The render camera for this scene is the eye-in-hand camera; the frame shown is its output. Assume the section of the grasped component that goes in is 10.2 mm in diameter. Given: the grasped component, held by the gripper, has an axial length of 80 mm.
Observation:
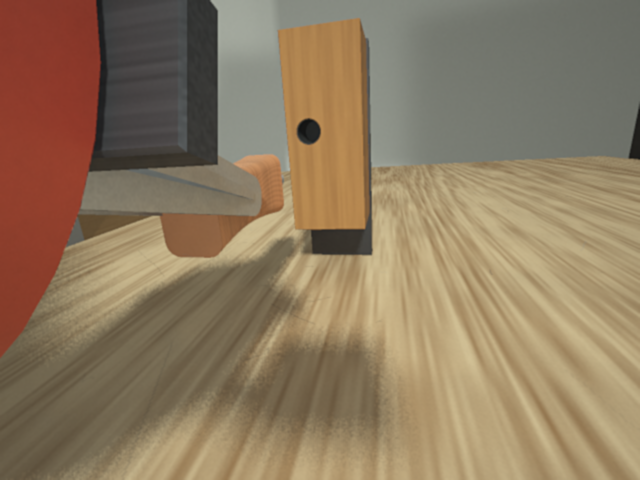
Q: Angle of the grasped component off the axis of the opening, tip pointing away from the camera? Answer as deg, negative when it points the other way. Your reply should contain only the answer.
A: 0

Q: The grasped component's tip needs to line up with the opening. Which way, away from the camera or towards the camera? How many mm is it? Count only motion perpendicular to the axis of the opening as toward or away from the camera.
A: 23 mm towards

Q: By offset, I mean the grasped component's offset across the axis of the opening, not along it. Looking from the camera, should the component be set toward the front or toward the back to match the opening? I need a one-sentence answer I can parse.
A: It should be set toward the front.

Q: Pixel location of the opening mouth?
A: [308, 131]

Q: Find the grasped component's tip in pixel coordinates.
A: [275, 179]

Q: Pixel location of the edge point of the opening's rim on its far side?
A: [297, 134]

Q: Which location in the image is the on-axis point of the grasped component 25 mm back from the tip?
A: [257, 186]

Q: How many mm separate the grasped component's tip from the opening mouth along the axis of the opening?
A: Can't tell exactly from nearly end-on: roughly 0 to 13 mm. A look from the side would settle it.

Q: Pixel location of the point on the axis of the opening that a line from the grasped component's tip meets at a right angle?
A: [307, 131]
